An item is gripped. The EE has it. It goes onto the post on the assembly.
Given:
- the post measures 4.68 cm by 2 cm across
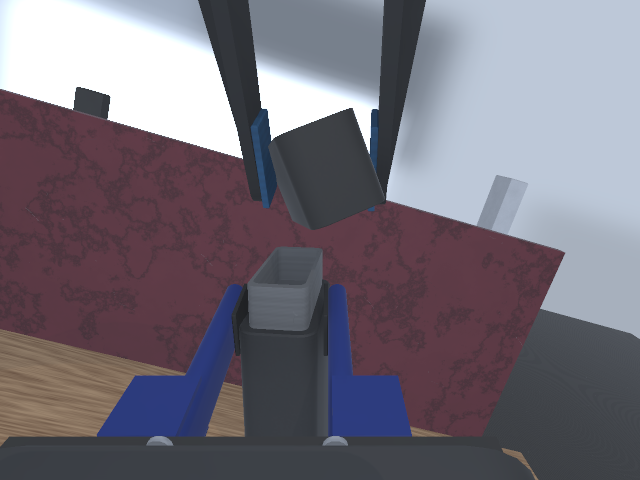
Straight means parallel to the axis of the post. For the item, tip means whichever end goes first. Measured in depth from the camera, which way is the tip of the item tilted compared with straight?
Toward the camera
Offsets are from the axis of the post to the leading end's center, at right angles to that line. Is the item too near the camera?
No
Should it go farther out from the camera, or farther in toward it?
Farther in toward the camera, 3.0 mm.
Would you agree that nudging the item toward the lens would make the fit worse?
No
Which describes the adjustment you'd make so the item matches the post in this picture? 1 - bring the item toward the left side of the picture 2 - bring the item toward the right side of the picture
1
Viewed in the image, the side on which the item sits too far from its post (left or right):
Right
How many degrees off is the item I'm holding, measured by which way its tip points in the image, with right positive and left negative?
22°
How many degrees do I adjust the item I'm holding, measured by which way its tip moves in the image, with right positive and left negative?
-22°
